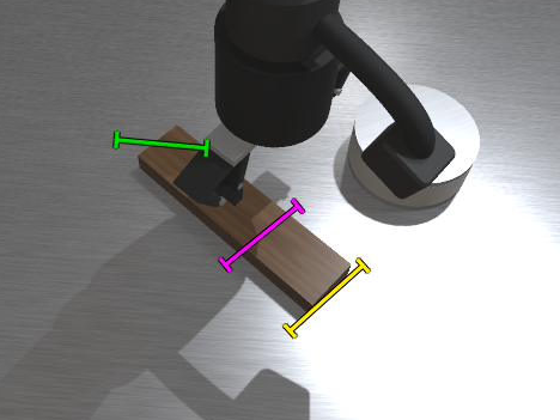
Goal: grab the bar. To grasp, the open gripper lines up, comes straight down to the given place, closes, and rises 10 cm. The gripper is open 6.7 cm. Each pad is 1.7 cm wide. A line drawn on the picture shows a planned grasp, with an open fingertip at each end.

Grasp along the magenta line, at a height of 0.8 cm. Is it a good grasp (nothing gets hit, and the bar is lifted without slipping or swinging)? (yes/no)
yes
